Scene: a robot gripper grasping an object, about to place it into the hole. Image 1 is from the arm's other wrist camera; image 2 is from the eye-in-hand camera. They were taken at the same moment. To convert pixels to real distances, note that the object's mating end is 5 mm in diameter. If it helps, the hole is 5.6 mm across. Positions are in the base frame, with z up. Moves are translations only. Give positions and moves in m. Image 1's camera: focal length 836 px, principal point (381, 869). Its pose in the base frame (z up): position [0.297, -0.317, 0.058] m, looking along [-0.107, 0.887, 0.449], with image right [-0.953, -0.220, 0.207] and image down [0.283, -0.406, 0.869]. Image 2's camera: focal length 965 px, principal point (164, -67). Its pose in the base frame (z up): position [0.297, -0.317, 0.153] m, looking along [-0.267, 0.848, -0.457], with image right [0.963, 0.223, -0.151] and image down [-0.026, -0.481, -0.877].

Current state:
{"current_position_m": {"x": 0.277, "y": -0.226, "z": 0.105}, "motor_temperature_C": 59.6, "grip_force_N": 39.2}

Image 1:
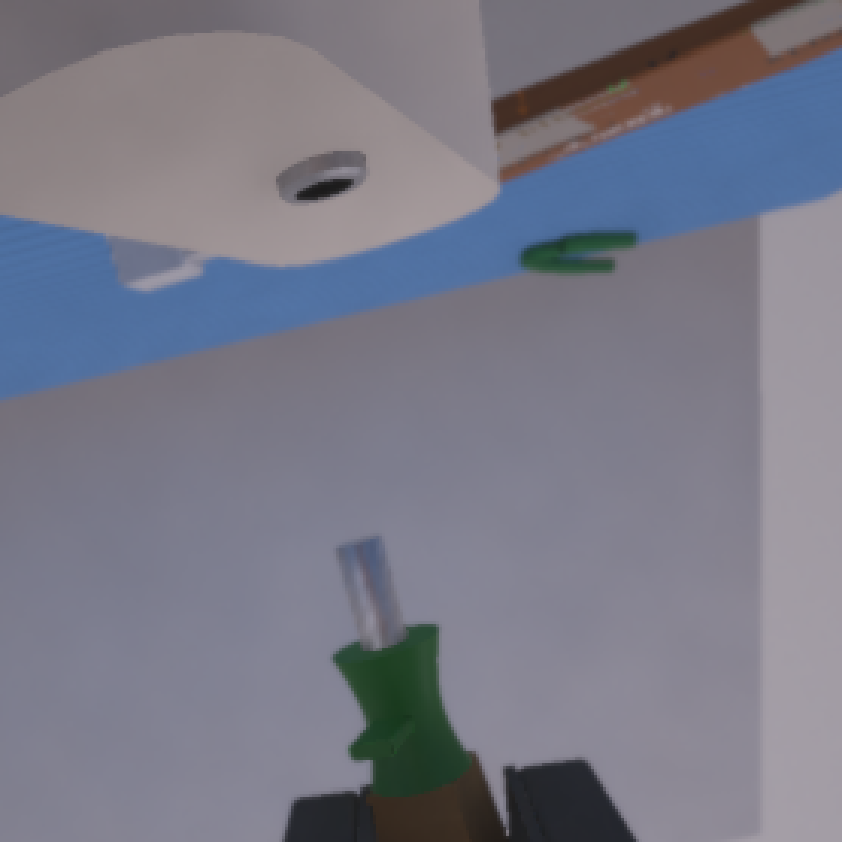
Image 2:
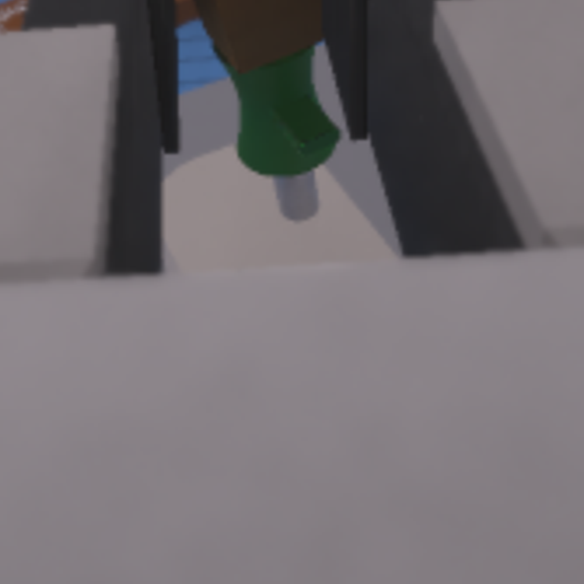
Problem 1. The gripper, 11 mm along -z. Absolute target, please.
{"x": 0.277, "y": -0.226, "z": 0.094}

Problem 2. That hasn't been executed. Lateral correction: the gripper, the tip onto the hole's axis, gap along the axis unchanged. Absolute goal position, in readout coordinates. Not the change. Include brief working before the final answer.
Now at {"x": 0.277, "y": -0.226, "z": 0.105}
Move by {"x": -0.005, "y": 0.007, "z": 0.000}
x: 0.277 - 0.005 = 0.272
y: -0.226 + 0.007 = -0.219
z: 0.105 + 0.000 = 0.105
Final answer: {"x": 0.272, "y": -0.219, "z": 0.105}
